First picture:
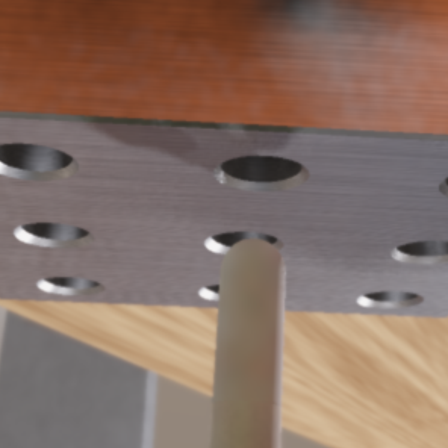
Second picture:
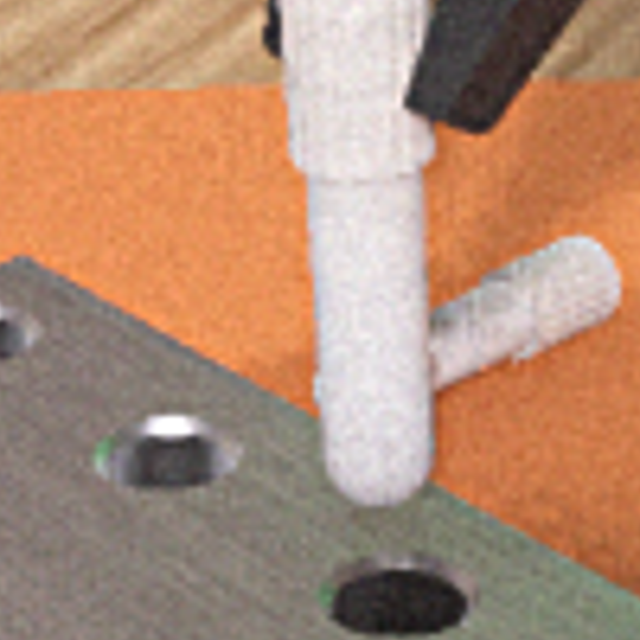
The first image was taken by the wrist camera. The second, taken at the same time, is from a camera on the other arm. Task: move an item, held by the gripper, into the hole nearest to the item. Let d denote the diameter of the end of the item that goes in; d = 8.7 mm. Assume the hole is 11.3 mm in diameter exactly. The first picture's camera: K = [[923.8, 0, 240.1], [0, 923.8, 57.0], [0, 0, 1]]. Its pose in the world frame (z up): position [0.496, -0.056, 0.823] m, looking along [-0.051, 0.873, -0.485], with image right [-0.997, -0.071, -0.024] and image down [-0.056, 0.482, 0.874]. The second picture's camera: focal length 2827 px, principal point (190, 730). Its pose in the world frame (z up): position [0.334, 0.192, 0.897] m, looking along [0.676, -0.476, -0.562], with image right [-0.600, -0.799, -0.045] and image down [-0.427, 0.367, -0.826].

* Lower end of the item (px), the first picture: (254, 240)
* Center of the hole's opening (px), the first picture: (261, 174)
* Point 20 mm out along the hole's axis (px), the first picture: (259, 319)
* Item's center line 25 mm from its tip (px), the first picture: (245, 438)
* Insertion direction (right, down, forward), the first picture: [0.02, -0.87, 0.48]
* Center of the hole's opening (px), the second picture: (399, 594)
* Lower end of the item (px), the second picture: (381, 499)
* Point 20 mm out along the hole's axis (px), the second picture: (398, 375)
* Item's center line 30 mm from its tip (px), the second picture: (363, 146)
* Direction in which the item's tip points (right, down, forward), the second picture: [0.08, 0.83, 0.56]
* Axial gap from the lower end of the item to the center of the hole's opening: 9 mm
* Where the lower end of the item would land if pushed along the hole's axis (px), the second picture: (382, 596)
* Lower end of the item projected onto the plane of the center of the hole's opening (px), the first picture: (255, 177)
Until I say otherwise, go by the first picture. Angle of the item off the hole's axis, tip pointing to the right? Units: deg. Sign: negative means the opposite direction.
2
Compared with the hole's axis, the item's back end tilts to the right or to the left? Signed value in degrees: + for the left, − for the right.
2
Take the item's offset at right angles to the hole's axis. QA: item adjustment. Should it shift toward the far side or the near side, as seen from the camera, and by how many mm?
Near side, 1 mm
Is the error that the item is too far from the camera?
Yes
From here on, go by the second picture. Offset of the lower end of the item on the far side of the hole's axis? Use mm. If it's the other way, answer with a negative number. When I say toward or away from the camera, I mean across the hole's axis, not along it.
0
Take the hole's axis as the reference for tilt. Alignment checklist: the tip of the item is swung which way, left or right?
right
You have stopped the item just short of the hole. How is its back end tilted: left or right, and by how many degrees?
Left, 2°
